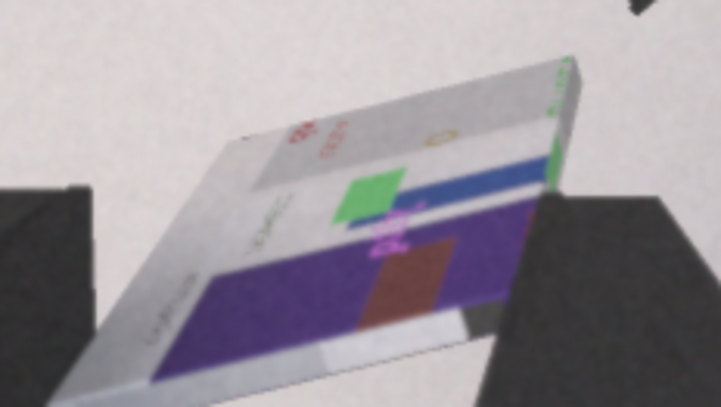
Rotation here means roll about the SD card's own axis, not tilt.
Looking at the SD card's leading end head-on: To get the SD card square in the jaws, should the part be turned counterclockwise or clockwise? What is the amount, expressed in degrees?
Counterclockwise, 15 degrees

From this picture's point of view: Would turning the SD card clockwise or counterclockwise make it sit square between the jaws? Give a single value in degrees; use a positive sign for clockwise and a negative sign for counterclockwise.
15
